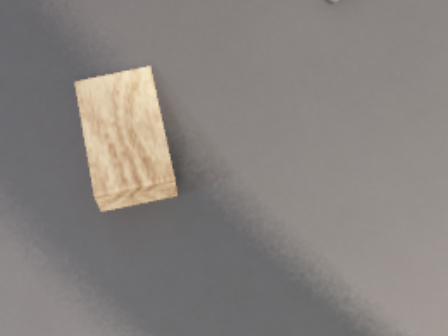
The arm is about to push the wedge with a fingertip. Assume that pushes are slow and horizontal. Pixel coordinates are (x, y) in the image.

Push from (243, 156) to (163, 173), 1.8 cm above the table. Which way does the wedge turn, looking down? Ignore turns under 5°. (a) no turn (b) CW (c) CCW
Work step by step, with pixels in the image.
In the image, it goes mostly left.
The center of mass is at (128, 150). Projected to the push's height, it's at (126, 145).
The push's line passes below the center of mass.
Pushing left, below the center of mass, turns it clockwise.
Answer: b
